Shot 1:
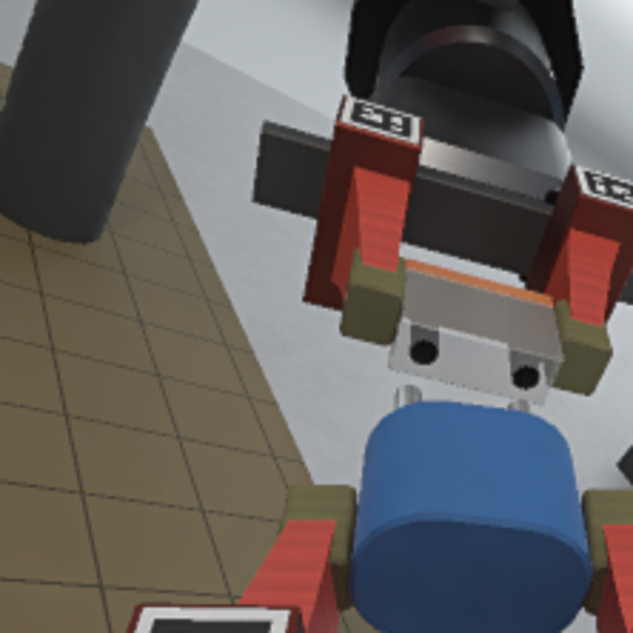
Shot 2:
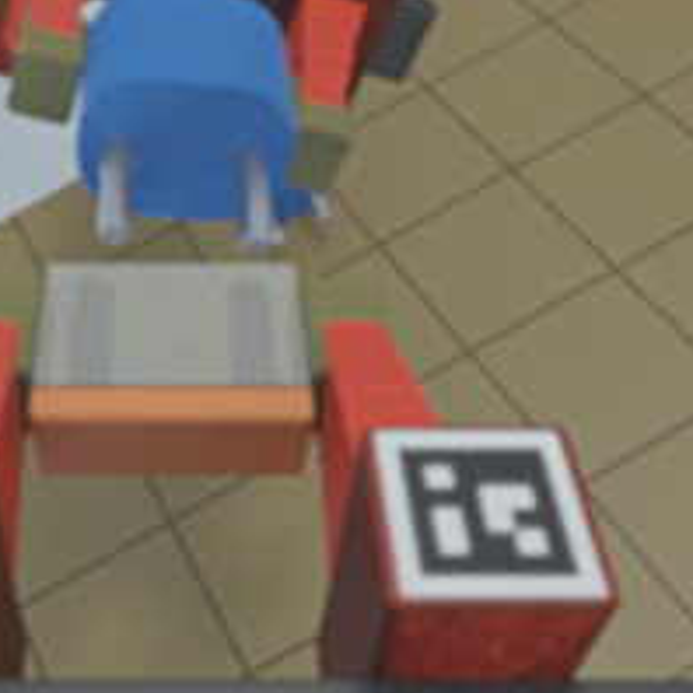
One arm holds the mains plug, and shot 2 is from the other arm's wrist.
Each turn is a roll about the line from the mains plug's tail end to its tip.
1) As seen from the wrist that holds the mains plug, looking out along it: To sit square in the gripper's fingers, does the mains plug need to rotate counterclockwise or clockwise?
counterclockwise

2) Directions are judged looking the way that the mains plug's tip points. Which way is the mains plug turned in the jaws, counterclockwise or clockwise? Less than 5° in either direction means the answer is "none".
clockwise

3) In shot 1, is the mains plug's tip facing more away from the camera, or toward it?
away
